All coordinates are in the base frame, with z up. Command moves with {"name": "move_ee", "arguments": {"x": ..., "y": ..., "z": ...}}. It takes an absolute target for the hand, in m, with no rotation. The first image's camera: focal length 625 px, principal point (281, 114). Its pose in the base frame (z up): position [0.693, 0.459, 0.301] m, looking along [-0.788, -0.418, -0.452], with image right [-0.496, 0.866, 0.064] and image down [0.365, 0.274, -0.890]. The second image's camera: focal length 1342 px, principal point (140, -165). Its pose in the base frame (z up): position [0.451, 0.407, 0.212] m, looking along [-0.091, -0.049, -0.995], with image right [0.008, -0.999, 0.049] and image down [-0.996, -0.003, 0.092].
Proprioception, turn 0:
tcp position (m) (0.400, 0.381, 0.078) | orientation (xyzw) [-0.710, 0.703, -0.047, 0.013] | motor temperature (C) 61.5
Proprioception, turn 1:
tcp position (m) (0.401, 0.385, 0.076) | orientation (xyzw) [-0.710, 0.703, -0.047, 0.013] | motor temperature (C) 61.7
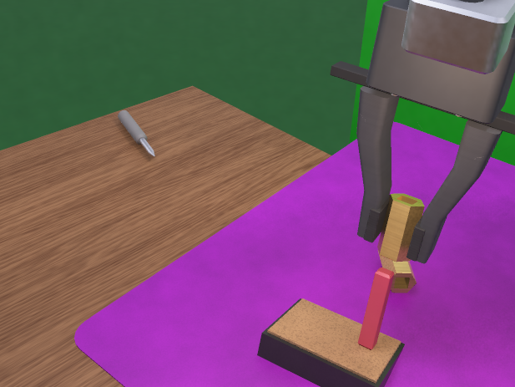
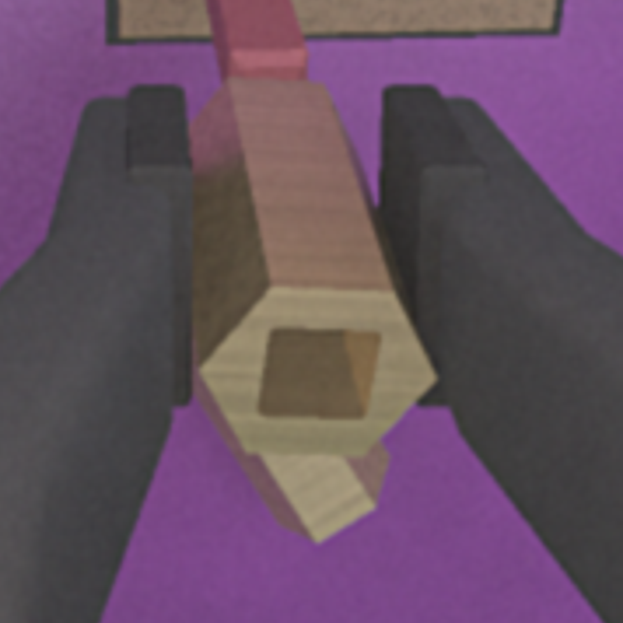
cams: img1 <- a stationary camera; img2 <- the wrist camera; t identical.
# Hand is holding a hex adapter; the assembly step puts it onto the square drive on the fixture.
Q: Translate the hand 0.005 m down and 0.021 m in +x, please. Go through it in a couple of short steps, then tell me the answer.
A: Now at (0.401, 0.385, 0.076)
Move by (0.021, 0.000, -0.005)
x: 0.401 + 0.021 = 0.422
y: 0.385 + 0.000 = 0.385
z: 0.076 - 0.005 = 0.071
Answer: {"name": "move_ee", "arguments": {"x": 0.422, "y": 0.385, "z": 0.071}}

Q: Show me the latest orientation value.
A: [-0.710, 0.703, -0.047, 0.013]

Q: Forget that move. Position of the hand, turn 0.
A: (0.400, 0.381, 0.078)

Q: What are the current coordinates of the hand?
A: (0.401, 0.385, 0.076)
